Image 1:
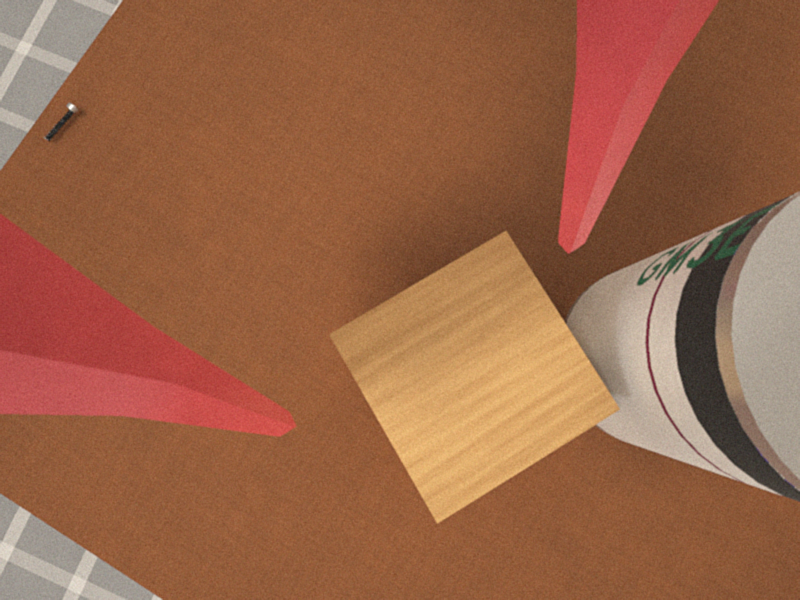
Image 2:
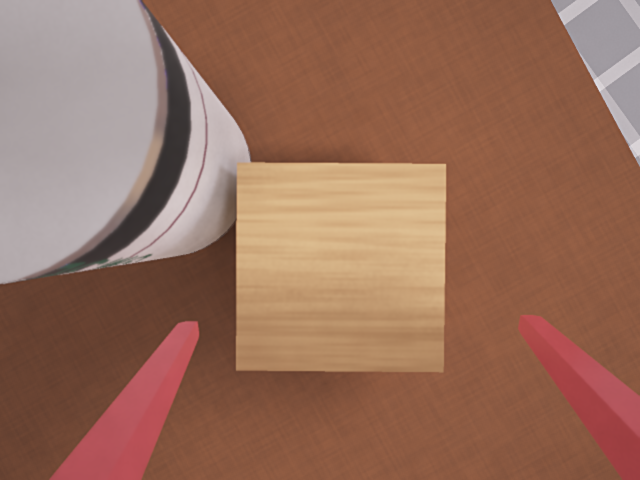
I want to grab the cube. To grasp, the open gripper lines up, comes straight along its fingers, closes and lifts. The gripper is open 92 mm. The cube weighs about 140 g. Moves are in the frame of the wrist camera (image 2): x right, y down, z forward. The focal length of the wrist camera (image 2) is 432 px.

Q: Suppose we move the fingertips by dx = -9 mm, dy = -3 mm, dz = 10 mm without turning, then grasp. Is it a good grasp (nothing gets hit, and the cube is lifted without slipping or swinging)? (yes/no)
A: yes
